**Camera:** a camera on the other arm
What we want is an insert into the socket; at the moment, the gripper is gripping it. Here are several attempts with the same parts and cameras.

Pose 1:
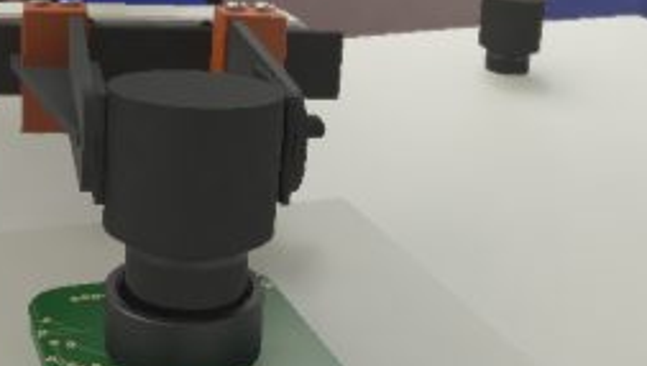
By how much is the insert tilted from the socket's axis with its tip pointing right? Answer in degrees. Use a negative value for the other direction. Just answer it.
-1
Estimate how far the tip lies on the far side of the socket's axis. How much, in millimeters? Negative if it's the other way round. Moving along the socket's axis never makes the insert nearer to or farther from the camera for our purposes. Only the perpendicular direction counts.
-2.2

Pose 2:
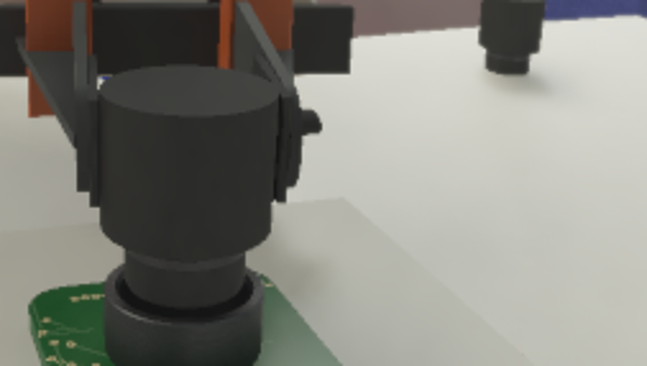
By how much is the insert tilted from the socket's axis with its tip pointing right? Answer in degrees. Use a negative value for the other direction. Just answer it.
0
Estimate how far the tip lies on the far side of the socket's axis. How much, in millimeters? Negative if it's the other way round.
0.0

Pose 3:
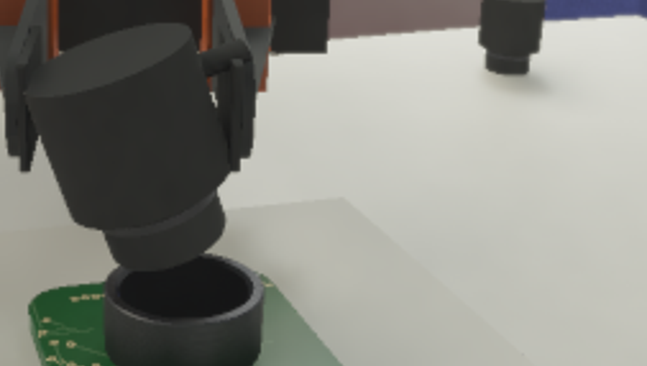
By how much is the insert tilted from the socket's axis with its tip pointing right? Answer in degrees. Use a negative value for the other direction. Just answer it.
+18
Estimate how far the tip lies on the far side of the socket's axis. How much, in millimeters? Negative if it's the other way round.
+3.6

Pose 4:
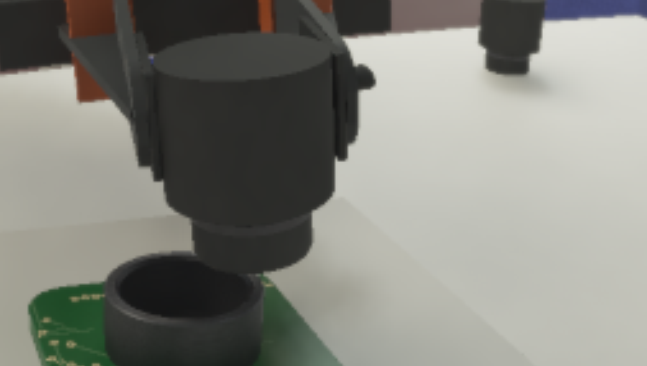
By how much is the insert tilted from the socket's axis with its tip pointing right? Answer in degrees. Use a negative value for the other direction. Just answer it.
+6
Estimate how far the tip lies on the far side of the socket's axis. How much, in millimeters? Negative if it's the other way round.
+3.4

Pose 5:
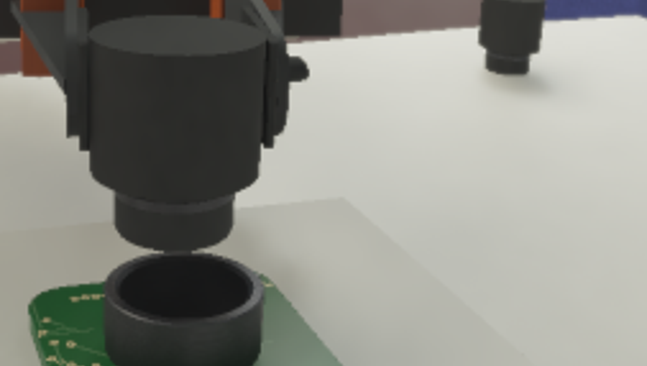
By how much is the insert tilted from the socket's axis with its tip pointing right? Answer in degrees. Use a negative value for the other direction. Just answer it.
0
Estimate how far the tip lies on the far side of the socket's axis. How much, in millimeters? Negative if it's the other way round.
+5.8

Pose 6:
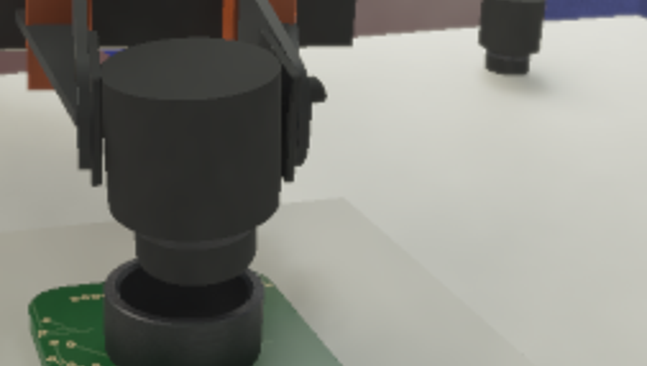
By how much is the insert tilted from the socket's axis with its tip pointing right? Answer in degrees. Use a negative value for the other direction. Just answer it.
+3
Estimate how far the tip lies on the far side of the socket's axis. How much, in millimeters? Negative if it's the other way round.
+1.8

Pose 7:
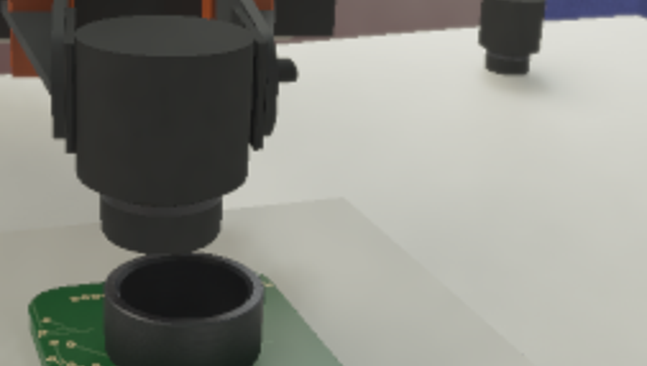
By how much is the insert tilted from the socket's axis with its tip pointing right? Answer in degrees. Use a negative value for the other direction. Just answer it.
0
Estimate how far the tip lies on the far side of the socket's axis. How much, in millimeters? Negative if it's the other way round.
+3.3
